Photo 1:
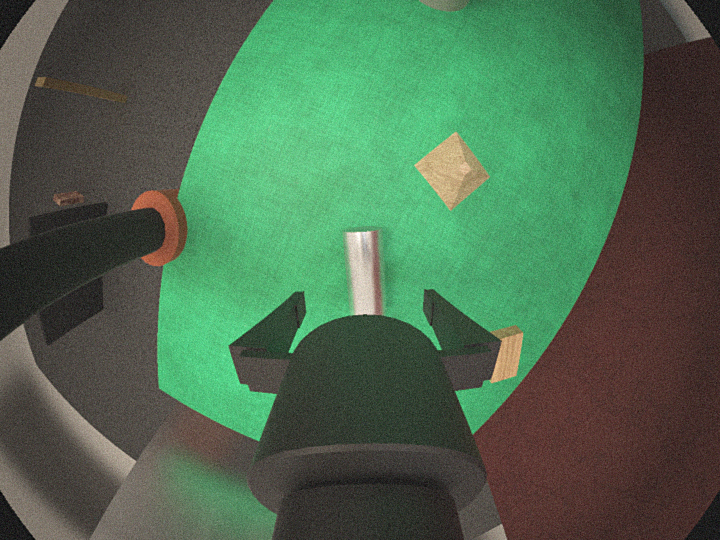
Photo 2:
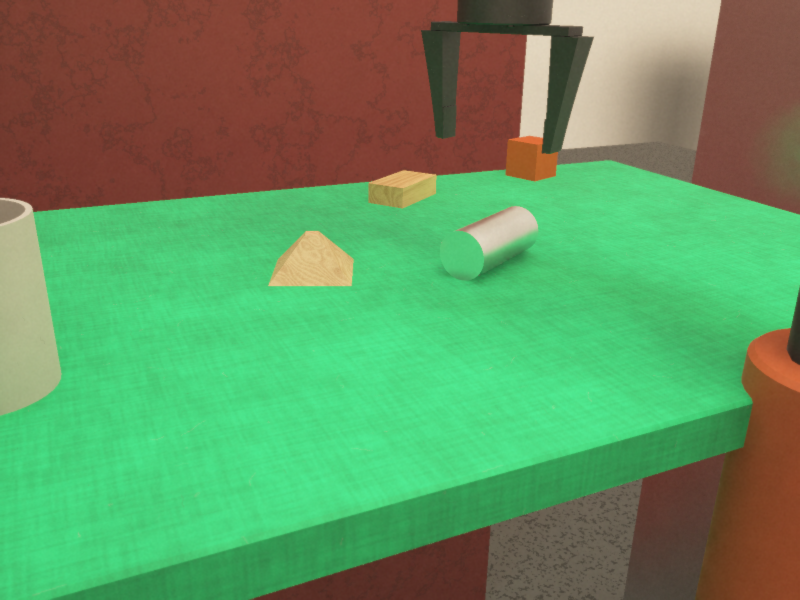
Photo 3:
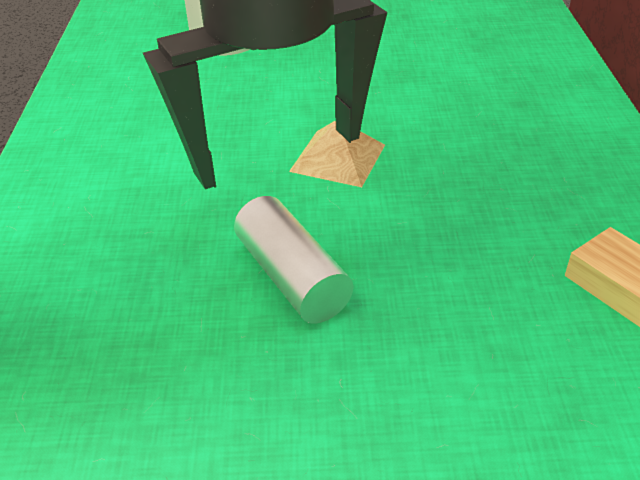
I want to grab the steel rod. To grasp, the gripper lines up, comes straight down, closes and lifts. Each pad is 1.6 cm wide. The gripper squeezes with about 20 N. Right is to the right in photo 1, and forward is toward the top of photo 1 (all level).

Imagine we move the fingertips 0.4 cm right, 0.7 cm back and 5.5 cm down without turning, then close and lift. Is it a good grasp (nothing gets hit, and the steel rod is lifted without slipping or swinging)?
No.
